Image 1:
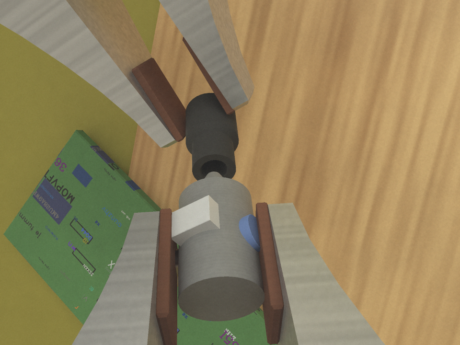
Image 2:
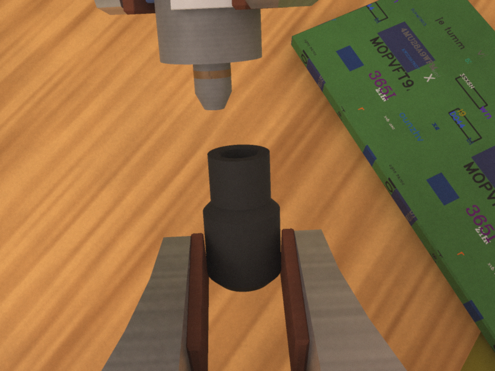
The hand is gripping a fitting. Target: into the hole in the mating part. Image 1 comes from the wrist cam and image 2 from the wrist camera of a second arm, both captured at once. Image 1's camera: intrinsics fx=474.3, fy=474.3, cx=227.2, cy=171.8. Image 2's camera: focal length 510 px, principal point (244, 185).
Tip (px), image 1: (213, 176)
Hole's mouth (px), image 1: (214, 170)
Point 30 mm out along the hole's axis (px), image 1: (221, 278)
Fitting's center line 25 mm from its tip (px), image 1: (220, 276)
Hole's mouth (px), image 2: (238, 152)
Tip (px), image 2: (214, 108)
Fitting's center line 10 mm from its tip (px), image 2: (210, 40)
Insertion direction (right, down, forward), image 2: [0.04, 0.94, 0.33]
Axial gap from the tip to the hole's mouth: 8.8 mm
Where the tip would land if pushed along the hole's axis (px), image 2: (217, 163)
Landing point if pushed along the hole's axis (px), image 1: (211, 149)

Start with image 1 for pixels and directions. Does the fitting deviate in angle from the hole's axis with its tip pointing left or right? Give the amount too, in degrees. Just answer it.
0°

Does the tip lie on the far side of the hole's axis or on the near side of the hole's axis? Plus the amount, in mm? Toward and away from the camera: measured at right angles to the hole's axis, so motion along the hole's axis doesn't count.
Near side, 6.9 mm

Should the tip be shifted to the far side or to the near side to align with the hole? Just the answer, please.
Far side

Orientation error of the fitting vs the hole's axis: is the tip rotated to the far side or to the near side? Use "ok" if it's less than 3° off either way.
ok
